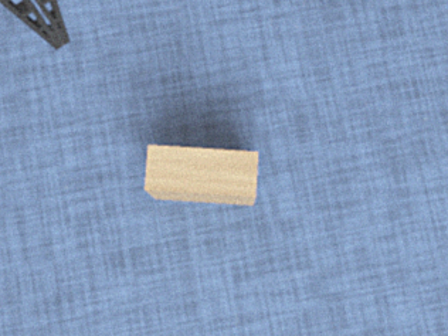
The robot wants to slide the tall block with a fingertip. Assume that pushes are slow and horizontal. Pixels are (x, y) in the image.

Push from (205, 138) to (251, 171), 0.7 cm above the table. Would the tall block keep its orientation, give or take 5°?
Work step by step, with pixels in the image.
In the image, it goes mostly right.
The center of mass is at (203, 177). Projected to the push's height, it's at (205, 181).
The push's line passes above the center of mass.
Pushing right, above the center of mass, turns it clockwise.
Answer: No
